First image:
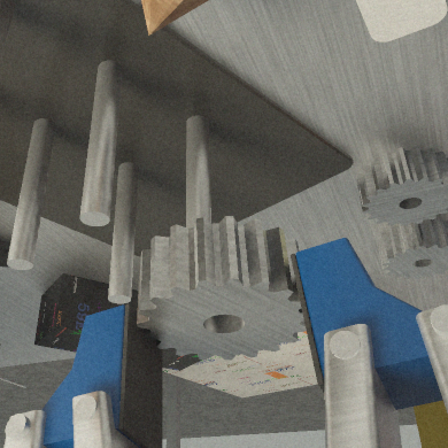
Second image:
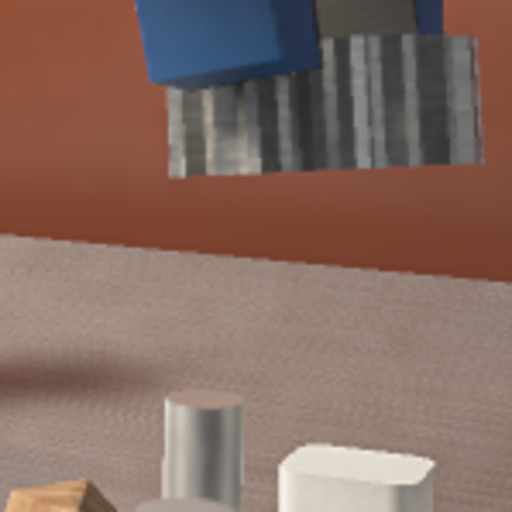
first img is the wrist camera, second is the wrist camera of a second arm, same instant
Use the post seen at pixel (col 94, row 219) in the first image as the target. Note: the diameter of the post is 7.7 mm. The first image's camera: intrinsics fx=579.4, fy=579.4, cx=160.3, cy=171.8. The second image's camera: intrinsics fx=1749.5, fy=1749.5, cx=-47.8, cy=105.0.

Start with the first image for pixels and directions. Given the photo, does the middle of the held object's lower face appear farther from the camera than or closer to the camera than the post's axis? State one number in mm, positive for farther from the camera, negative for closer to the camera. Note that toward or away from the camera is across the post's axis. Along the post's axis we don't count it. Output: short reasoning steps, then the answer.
The first image: leading end at (220, 264), post at (94, 219)
The second image: leading end at (324, 169), post at (204, 398)
Let g be the gap along the axis, d the offset away from the first image's camera, and s the offset to the right in the first image
s ≈ 29.7 mm
In the first image it looks 7.1 mm out along the axis: 0.87 g + 0.49 d - 0.06 s = 7.1
In the second image it looks 26.2 mm out along the axis: 0.97 g - 0.18 d + 0.14 s = 26.2
Solving: g = 19.6 mm, d = -16.7 mm
Answer: -16.7
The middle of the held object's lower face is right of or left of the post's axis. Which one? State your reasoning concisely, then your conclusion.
Leading end at (220, 264), post at (94, 219)
Gap along the axis ≈ 19.5 mm
Pushed straight on, it lands at (217, 188)
Its miss has a component of 121.1 px right
Scale that way ≈ 4.07 px/mm
Offset = 121.1 / 4.07 = 29.8 mm
Answer: right
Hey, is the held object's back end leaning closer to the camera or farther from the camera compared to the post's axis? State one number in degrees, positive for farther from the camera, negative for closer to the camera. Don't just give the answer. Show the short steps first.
Leading end at (220, 264)
10 mm back along its center line: (222, 306)
If it were straight, that would be at (221, 309)
The difference has a component of 2.2 px closer to the camera
At about 1.91 px/mm, that's 2.2 / 1.91 = 1.2 mm
Its back end leans asin(1.2 / 10) = 7° that way, so its leading end points farther from the camera
Answer: -7
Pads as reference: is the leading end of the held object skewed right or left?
right
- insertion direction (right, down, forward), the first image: [0.03, -0.82, 0.57]
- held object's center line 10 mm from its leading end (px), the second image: (319, 81)
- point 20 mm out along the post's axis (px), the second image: (207, 195)
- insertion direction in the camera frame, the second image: [0.00, 1.00, 0.07]
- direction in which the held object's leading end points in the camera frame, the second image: [0.05, 1.00, -0.04]
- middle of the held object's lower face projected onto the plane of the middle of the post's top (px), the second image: (321, 339)
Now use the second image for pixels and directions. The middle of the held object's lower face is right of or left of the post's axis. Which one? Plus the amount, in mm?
right, 12.1 mm
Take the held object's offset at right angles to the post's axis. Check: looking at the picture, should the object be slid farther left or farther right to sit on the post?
Farther left
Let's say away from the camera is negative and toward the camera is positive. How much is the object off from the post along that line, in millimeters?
-32.0 mm
